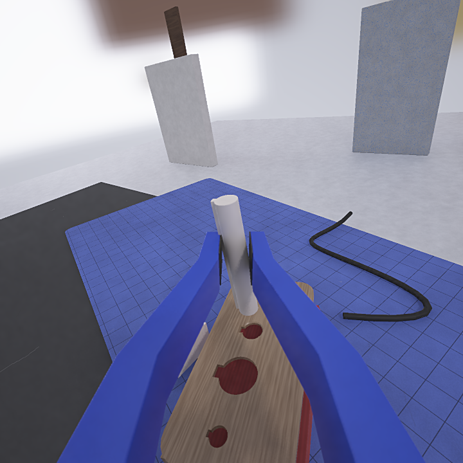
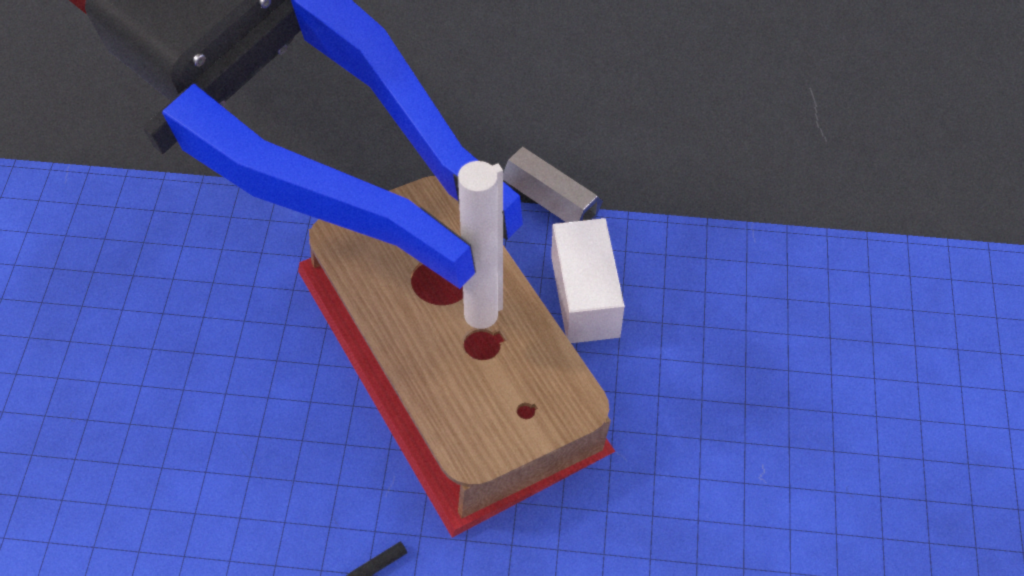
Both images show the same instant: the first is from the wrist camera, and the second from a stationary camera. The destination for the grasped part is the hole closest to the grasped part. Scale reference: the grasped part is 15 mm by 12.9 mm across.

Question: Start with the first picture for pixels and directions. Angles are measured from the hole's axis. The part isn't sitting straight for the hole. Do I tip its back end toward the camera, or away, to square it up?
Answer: Away
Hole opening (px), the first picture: (252, 330)
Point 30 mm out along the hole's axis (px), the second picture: (486, 300)
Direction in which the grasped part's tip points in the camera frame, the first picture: [0.18, 0.84, 0.50]
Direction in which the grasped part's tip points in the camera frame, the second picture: [-0.01, 0.58, 0.82]
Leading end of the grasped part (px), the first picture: (248, 308)
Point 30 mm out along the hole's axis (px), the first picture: (243, 299)
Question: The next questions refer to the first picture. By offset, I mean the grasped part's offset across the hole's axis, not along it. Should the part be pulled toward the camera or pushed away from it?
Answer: pushed
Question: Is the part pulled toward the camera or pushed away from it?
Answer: pulled
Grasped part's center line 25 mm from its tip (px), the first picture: (242, 280)
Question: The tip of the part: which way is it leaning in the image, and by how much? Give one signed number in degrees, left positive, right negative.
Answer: 3°
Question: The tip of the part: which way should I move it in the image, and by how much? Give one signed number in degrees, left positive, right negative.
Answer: -3°
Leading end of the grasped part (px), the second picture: (481, 314)
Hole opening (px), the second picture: (482, 343)
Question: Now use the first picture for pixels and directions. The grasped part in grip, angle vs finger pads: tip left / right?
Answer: Right
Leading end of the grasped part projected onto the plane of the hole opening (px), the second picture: (478, 345)
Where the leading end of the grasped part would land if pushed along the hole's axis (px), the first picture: (254, 330)
